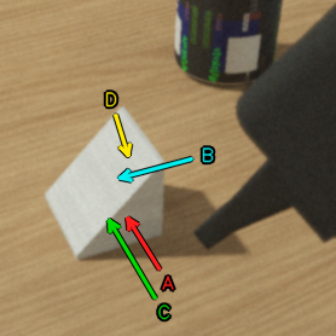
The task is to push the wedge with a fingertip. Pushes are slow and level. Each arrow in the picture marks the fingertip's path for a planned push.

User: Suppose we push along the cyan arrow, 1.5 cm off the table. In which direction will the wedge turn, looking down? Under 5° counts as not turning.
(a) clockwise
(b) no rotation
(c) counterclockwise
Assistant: c
